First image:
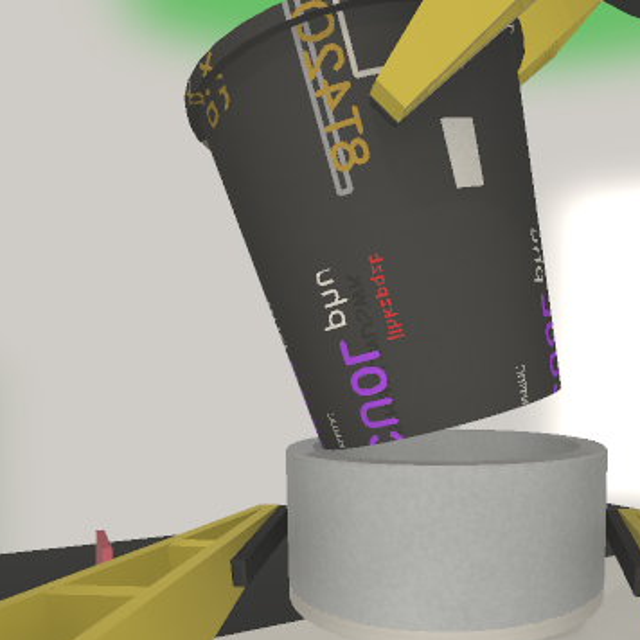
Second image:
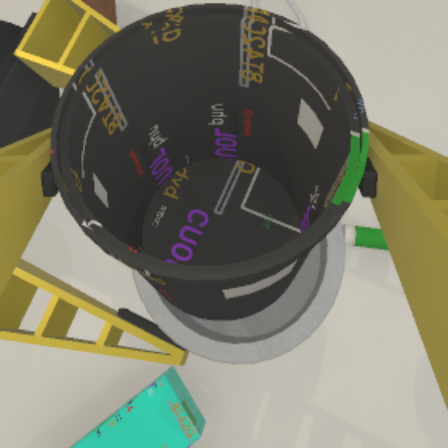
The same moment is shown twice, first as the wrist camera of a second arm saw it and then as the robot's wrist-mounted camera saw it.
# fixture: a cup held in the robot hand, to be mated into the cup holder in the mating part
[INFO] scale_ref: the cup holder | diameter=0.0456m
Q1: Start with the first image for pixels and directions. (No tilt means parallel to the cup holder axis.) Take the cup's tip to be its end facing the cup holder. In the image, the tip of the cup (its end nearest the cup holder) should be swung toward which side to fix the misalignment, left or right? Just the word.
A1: left
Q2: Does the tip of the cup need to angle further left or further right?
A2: Further left
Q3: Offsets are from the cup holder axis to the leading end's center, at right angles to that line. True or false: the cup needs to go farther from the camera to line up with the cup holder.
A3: True
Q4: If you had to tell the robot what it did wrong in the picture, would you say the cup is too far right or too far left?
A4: I'd say it's too far left.
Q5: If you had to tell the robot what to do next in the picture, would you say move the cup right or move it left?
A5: I'd say move it right.
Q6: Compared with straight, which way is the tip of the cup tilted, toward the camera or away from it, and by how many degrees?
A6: Away from the camera, 2°
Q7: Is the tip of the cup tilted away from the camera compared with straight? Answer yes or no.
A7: yes
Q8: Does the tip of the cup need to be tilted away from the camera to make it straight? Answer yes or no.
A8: no
